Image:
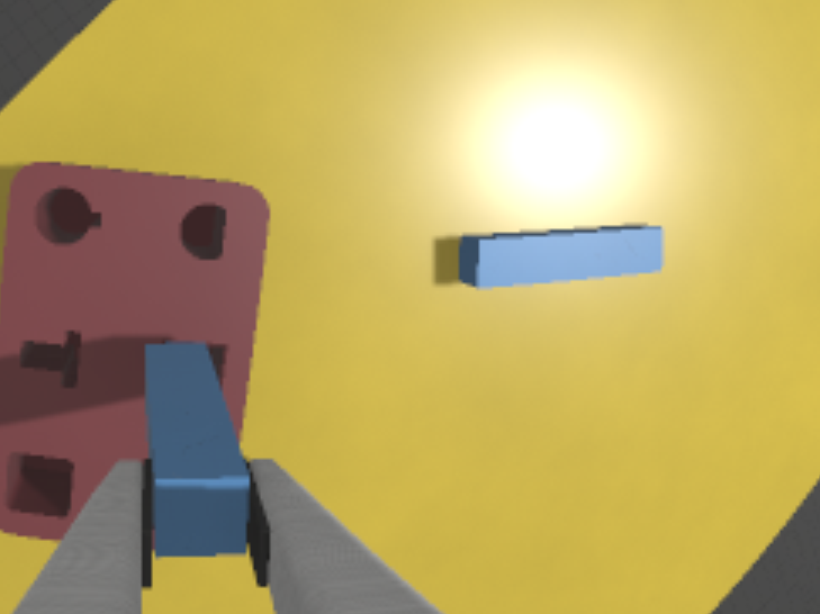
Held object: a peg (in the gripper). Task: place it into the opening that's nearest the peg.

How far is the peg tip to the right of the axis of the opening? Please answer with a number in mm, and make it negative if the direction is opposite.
-5
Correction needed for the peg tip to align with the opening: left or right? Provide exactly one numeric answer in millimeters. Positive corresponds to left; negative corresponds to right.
-5
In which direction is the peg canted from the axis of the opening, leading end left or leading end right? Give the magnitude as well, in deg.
1° left
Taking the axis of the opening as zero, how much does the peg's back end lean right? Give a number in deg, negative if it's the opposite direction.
1
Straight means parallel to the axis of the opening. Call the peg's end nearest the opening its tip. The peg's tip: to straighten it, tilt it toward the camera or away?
Away, by 5°.
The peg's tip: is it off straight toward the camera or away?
Toward, by 5°.
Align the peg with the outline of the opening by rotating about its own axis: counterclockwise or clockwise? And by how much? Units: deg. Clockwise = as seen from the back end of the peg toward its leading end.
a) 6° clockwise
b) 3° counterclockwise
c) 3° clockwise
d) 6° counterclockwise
a
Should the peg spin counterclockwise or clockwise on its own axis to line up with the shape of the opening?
clockwise
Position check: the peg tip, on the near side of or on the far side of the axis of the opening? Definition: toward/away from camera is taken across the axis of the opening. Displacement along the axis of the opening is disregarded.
near side
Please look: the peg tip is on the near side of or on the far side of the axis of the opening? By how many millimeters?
5 mm to the near side
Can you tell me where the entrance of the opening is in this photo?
(191, 372)
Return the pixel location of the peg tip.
(175, 371)
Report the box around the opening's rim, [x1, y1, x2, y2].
[159, 341, 224, 403]
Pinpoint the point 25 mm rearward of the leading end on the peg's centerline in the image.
(181, 404)
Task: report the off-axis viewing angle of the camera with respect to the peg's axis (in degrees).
20
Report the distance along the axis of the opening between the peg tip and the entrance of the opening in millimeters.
Can't tell exactly from this far: about 0 to 17 mm. A closer look would settle it.
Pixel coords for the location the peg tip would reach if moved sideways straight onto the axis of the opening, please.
(193, 384)
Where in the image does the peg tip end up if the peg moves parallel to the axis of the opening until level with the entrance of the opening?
(173, 360)
